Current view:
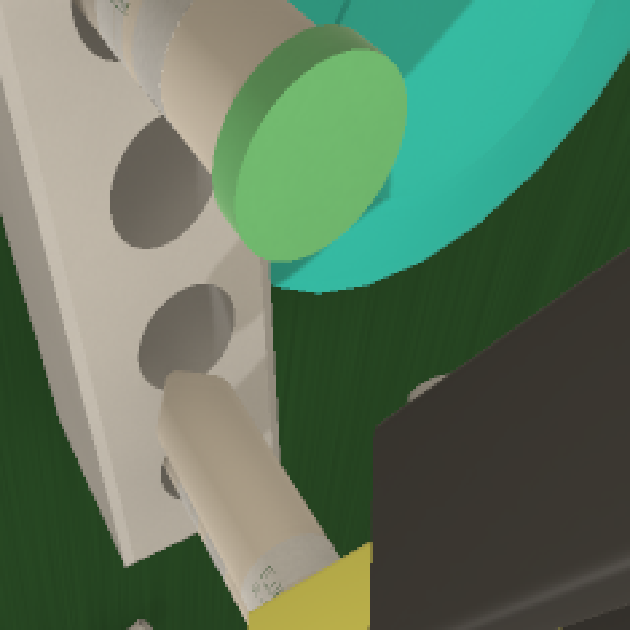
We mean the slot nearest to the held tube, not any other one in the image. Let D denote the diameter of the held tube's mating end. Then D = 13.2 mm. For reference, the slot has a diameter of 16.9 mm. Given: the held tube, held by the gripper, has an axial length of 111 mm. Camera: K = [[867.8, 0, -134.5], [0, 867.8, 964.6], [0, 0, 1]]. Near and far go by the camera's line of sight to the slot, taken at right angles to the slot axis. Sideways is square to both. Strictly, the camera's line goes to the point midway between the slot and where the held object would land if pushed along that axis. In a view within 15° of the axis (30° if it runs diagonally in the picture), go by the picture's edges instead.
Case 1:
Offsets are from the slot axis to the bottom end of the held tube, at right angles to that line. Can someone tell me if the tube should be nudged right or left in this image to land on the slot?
It should be nudged right.
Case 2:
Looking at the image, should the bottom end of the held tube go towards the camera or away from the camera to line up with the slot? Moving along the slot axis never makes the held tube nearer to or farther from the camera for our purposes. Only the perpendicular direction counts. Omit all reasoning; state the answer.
towards
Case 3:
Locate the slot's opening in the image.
(186, 339)
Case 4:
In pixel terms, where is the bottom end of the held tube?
(174, 379)
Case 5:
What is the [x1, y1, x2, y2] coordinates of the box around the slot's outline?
[138, 284, 234, 389]
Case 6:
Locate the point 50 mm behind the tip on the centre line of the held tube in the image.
(275, 554)
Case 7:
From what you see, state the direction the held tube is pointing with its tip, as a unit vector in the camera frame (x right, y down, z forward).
[-0.14, -0.86, 0.49]
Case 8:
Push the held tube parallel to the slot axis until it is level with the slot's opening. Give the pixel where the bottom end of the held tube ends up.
(168, 370)
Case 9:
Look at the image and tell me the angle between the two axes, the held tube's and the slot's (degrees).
0 deg
